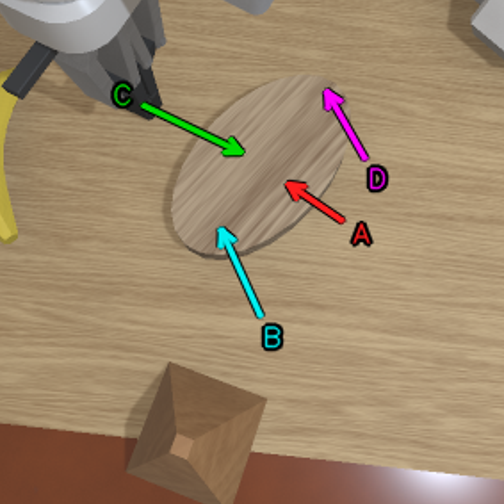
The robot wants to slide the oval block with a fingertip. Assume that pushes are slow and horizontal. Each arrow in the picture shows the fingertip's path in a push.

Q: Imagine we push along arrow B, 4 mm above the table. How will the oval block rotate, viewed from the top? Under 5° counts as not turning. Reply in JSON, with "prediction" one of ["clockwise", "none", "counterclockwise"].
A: {"prediction": "clockwise"}
